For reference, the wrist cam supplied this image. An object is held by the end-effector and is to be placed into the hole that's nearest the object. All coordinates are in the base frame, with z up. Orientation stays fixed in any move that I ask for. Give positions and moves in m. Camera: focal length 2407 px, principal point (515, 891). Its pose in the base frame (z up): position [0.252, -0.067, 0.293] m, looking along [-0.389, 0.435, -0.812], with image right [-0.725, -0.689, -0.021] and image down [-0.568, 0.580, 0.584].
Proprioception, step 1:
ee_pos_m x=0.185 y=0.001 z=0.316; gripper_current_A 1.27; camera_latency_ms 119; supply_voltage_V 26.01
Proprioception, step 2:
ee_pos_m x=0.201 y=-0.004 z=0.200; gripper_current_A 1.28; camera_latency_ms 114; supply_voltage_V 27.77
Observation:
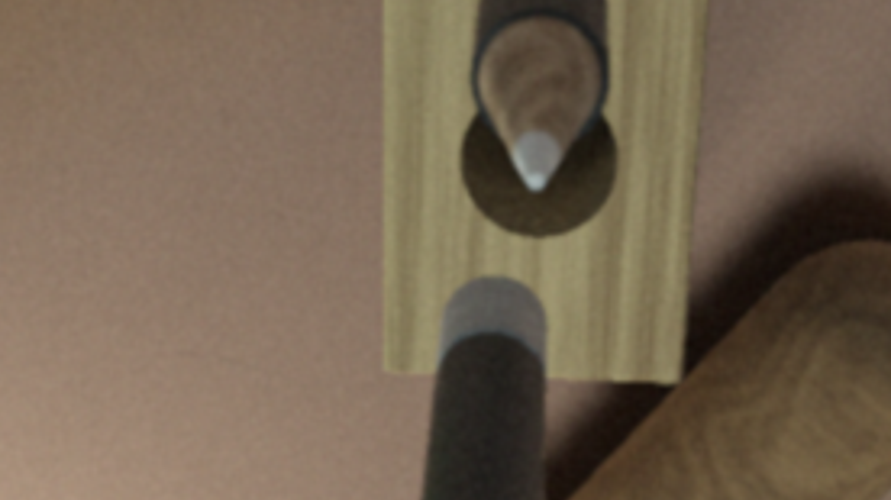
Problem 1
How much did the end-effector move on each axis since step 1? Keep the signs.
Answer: x=0.016 y=-0.005 z=-0.116
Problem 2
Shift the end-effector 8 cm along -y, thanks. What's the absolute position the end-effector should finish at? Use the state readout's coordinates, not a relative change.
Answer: x=0.201 y=-0.084 z=0.200
